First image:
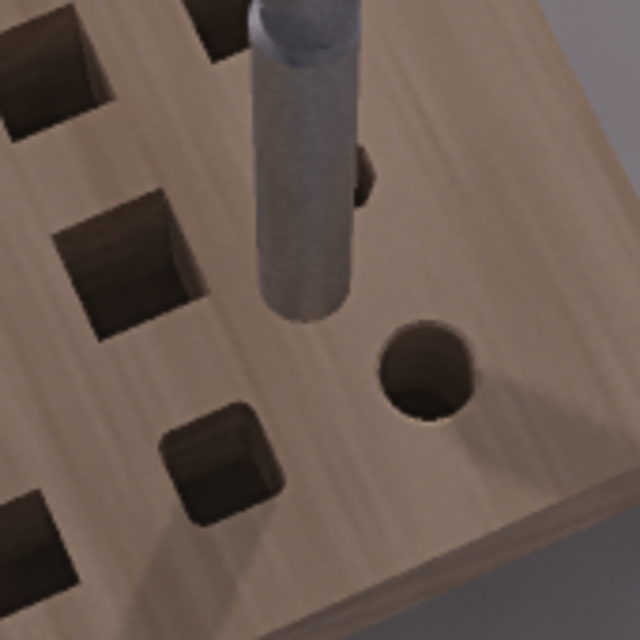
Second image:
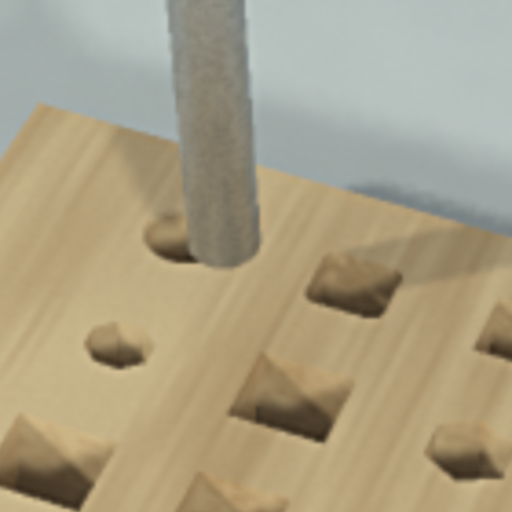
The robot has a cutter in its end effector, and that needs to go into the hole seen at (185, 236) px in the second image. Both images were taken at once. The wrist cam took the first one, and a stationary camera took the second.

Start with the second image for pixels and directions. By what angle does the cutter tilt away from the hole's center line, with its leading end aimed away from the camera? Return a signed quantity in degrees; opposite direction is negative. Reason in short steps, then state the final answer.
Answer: If it were straight, the cutter would be seen about 49° from end-on
It's seen about 42° from end-on
Its upper end leans 49 - 42 = 7° nearer to the camera, so its leading end points further from the camera
=> 7
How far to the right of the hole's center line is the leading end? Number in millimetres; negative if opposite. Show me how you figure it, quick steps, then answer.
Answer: Leading end at (225, 246), hole at (185, 236)
Gap along the axis ≈ 9.3 mm
Pushed straight in, it lands at (219, 306)
Its miss has a component of 40.3 px to the right
Scale that way ≈ 8.43 px/mm
Offset = 40.3 / 8.43 = 4.8 mm
=> 4.8
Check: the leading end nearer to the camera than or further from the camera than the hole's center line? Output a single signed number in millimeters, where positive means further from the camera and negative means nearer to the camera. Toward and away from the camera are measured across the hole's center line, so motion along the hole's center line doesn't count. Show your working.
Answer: The second image: leading end at (225, 246), hole at (185, 236)
The first image: leading end at (304, 285), hole at (428, 372)
Let g be the gap along the axis, d the offset away from the second image's camera, and s the offset to the right in the second image
s ≈ 4.8 mm
In the second image it looks -0.9 mm out along the axis: 0.76 g + 0.65 d = -0.9
In the first image it looks -12.8 mm across the axis (right is positive): 0.82 d - 0.57 s = -12.8
Solving: g = 9.3 mm, d = -12.3 mm
=> -12.3
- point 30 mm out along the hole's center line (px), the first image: (448, 283)
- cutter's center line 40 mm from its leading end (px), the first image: (305, 55)
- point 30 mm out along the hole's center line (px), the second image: (200, 37)
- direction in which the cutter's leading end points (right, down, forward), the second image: [0.08, 0.65, 0.75]
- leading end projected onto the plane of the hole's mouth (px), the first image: (303, 312)
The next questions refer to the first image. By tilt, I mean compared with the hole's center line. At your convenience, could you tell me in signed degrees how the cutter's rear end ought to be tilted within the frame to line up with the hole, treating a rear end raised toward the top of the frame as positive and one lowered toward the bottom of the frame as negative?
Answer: -10°
